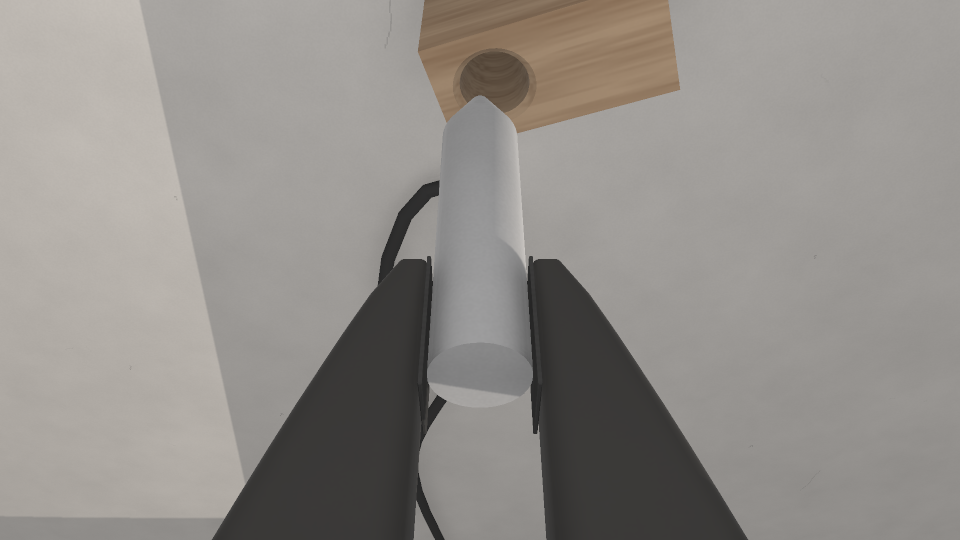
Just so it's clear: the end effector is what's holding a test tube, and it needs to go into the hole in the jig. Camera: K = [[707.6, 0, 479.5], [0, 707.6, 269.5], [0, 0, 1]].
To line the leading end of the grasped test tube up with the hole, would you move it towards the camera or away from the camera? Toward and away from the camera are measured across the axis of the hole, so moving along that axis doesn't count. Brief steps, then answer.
Tip at (479, 103), hole at (494, 87)
Gap along the axis ≈ 7.8 mm
Pushed straight in, it lands at (479, 89)
Its miss has a component of 1.8 px away from the camera
Scale that way ≈ 3.0 px/mm
Offset = 1.8 / 3.0 = 0.6 mm
=> towards
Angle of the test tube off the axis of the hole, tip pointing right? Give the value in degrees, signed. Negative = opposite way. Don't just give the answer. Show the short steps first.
Tip at (479, 103)
50 mm back along its center line: (479, 213)
If it were straight, that would be at (479, 213)
The difference has a component of 0.0 px left
At about 4.16 px/mm, that's 0.0 / 4.16 = 0.0 mm
Its rear end leans asin(0.0 / 50) = 0° that way
=> 0
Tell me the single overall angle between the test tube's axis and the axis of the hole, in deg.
0 degrees
